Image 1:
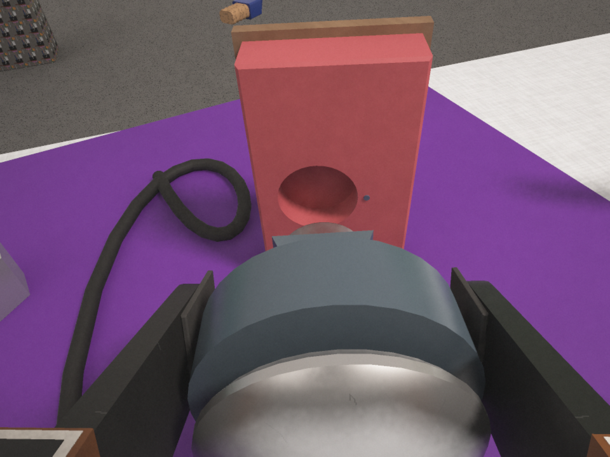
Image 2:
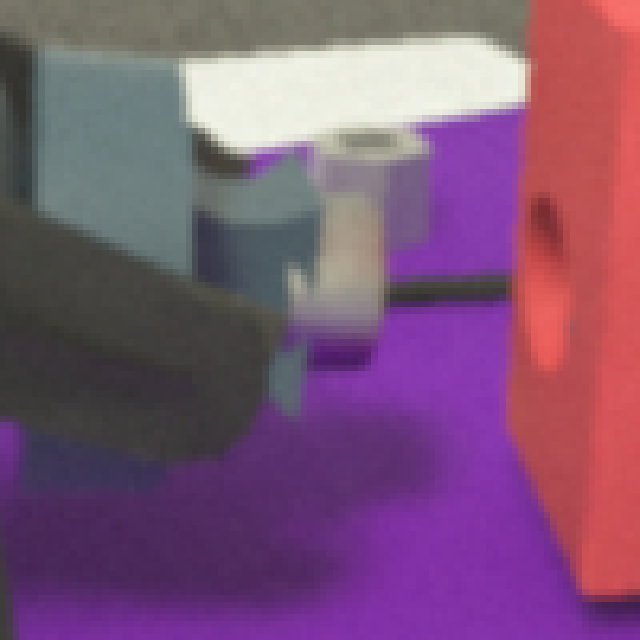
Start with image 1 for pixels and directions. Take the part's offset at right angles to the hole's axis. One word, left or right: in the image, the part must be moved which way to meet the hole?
left

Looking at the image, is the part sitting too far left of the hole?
No

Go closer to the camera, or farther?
Farther.

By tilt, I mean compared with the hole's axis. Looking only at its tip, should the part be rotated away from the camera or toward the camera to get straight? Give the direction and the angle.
Toward the camera, 6°

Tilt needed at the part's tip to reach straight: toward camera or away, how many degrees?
Toward, 6°

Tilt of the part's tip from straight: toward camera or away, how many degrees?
Away, 6°

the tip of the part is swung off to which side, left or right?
left

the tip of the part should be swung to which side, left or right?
right
